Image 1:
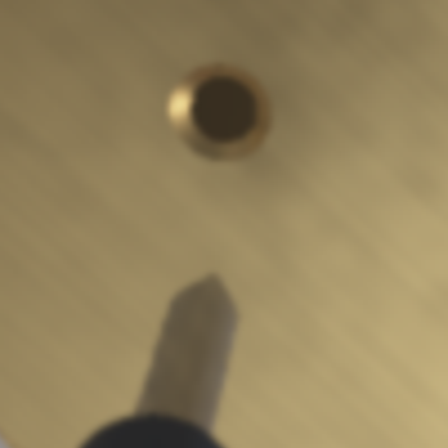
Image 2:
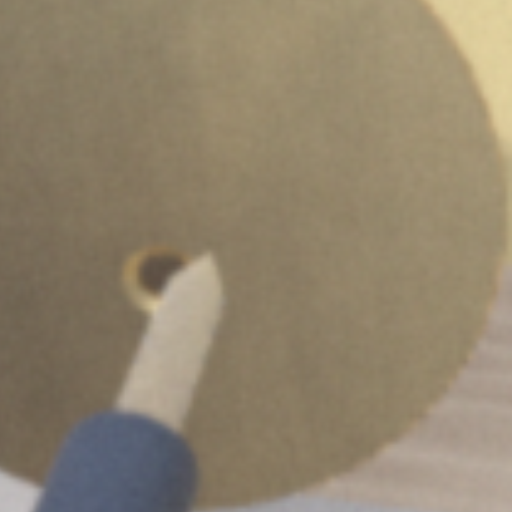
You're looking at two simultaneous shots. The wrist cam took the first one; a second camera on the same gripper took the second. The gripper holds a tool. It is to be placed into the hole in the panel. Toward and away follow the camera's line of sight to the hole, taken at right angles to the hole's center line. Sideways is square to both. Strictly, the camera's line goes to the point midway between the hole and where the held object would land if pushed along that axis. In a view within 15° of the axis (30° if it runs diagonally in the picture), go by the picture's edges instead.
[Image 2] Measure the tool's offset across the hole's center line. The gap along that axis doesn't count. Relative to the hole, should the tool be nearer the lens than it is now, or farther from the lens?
Farther

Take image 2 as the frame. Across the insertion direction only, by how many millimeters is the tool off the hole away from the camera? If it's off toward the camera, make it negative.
-10.0 mm

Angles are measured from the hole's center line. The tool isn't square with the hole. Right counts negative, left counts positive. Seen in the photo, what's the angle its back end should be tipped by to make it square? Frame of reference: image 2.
-2°

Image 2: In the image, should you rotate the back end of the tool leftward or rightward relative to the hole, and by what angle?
Rightward, 2°

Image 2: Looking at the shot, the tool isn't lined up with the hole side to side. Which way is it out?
Right

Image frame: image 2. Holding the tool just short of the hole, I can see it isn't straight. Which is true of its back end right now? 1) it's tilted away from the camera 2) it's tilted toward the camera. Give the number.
2

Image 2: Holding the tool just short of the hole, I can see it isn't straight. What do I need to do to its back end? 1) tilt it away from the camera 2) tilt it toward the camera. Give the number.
1

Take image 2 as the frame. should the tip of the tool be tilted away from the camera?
no
